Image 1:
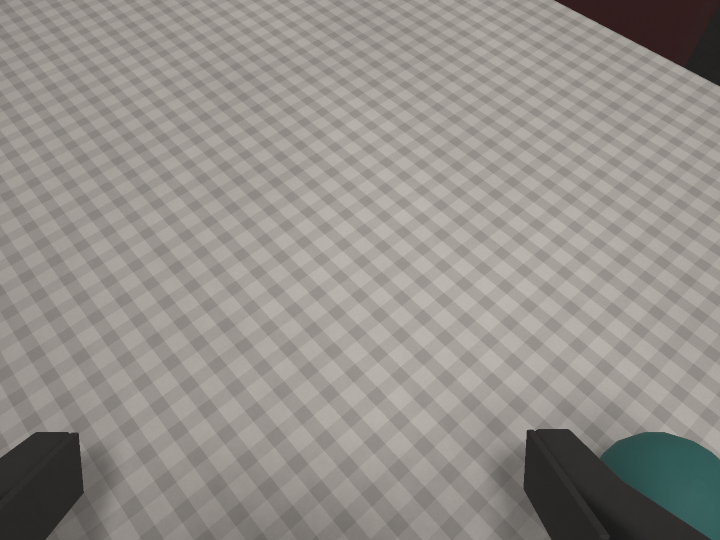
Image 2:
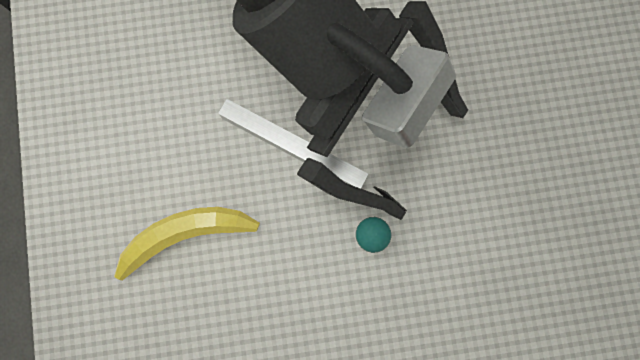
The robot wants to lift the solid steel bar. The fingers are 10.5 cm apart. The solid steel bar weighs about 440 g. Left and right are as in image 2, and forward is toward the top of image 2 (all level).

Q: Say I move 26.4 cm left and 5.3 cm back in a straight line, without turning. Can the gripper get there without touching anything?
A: No.
